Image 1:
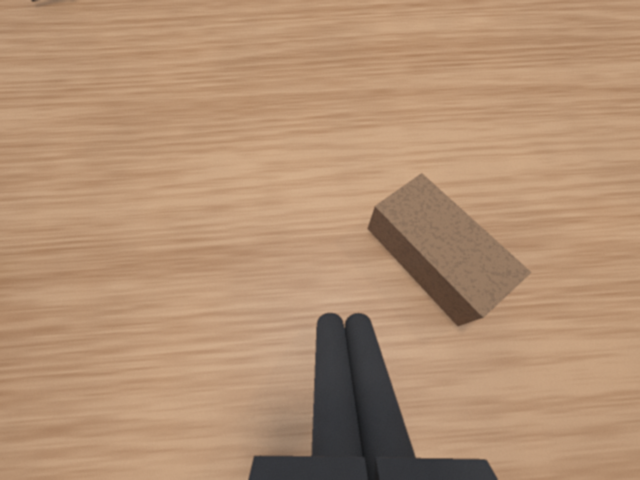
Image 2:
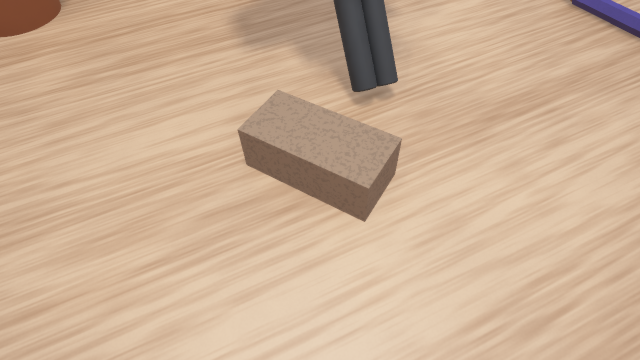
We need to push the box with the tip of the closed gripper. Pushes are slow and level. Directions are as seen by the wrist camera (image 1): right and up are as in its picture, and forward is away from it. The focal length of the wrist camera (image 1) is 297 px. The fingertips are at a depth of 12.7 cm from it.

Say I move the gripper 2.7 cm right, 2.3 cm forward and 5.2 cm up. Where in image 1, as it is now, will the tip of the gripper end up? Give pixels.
(394, 211)

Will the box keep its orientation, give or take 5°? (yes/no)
no
